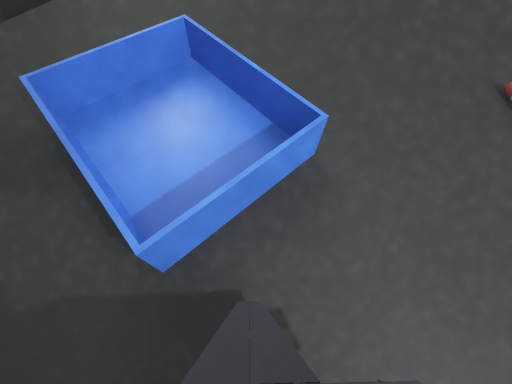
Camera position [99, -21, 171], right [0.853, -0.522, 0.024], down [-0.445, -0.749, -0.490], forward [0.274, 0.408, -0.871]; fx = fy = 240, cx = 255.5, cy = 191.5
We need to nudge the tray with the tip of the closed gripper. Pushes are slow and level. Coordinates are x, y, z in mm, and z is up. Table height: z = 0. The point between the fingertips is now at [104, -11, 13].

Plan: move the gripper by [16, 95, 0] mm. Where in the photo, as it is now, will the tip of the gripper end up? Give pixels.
[204, 178]

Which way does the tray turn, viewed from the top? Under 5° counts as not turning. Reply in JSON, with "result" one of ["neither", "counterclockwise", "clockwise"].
{"result": "neither"}
